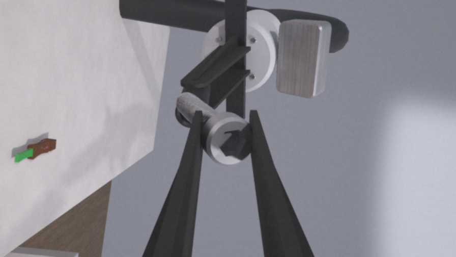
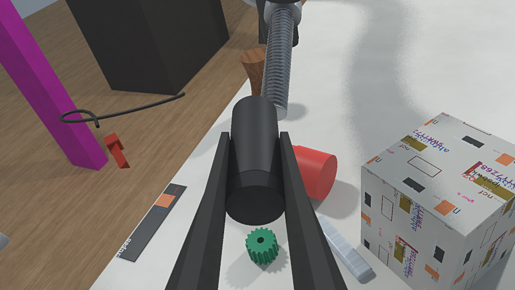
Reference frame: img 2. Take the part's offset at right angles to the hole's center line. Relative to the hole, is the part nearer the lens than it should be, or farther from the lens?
Farther
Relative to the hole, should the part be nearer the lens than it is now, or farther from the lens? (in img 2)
Nearer
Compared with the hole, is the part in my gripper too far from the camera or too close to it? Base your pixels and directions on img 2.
It's too far from the camera.
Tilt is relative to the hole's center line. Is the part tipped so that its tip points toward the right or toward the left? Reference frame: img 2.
Its tip points toward the left.
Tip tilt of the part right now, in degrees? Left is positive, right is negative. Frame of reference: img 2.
+7°
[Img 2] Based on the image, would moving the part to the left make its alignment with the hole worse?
No
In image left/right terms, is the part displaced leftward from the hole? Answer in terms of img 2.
No
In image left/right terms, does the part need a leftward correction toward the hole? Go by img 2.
Yes
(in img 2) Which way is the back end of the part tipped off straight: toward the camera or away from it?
The back end is tipped toward the camera.
